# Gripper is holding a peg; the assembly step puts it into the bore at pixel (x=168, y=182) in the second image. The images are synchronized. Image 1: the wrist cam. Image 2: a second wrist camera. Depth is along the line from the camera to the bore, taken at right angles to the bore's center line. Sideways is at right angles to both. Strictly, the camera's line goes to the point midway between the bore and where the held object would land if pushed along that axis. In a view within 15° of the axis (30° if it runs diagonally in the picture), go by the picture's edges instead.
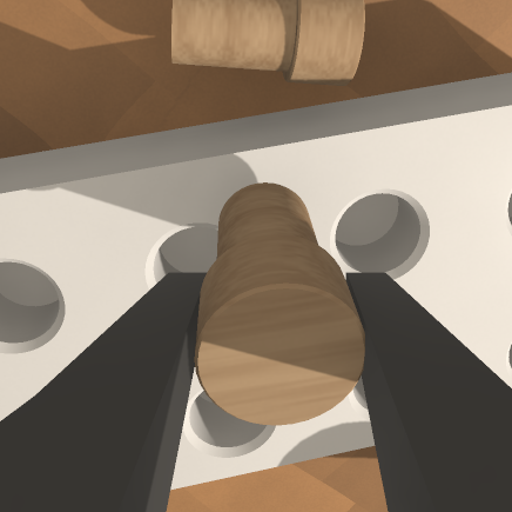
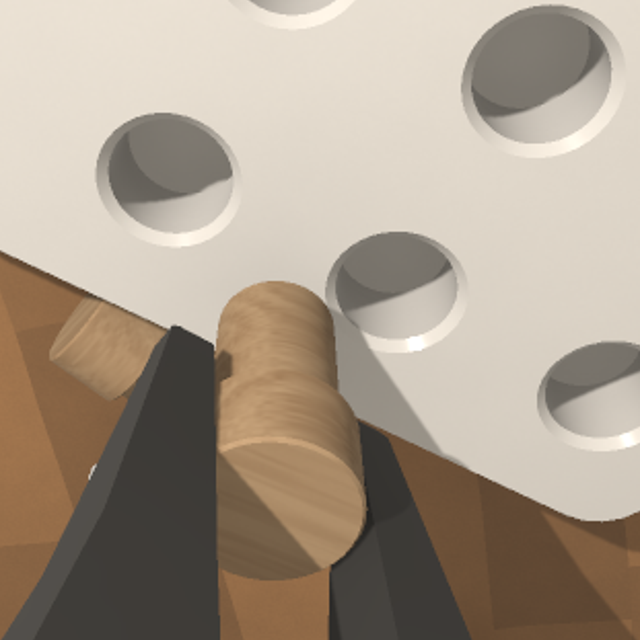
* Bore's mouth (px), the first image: (380, 237)
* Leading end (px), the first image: (264, 225)
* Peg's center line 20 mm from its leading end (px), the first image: (270, 274)
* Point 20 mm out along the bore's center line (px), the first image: (409, 278)
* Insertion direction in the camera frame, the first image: [-0.12, -0.31, 0.94]
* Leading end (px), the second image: (276, 330)
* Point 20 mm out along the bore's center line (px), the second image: (144, 239)
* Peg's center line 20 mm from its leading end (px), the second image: (274, 404)
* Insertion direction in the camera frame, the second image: [0.08, -0.46, 0.89]
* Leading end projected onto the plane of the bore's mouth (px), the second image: (279, 305)
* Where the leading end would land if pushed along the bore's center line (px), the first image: (260, 211)
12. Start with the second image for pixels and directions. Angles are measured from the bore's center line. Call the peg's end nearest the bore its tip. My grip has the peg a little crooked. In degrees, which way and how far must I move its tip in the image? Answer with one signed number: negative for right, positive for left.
-3°
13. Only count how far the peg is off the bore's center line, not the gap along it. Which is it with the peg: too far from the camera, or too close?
Too far from the camera, 18.2 mm.
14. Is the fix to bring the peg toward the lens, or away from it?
Toward the lens, 18.2 mm.
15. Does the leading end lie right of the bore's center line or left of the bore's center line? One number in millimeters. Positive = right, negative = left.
23.6
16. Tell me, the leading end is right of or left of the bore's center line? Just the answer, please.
Right
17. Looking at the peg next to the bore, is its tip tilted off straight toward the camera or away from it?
Its tip is tilted off away from the camera.
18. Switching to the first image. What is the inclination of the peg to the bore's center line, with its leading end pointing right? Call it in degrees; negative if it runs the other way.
3
